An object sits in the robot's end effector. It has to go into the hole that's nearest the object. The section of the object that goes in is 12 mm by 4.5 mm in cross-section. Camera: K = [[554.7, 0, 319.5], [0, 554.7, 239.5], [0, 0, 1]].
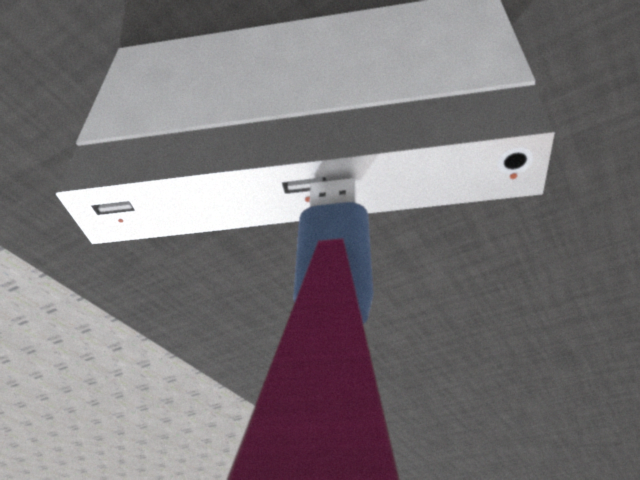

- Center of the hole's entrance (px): (304, 185)
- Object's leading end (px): (333, 186)
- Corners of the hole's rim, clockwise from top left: (280, 182), (325, 176), (328, 189), (284, 194)
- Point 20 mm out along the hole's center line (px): (302, 241)
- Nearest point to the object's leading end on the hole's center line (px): (304, 189)
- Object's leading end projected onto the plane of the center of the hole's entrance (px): (333, 182)
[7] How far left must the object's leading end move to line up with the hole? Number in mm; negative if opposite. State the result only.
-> +7.9
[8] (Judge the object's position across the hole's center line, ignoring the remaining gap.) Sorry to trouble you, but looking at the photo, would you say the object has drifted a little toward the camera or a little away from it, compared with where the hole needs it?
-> toward
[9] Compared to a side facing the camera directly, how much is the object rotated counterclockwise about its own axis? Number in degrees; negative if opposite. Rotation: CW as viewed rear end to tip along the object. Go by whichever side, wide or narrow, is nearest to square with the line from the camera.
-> +8.2
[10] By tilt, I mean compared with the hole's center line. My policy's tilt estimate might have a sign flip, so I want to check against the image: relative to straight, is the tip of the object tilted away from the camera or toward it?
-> The tip is tilted away from the camera.
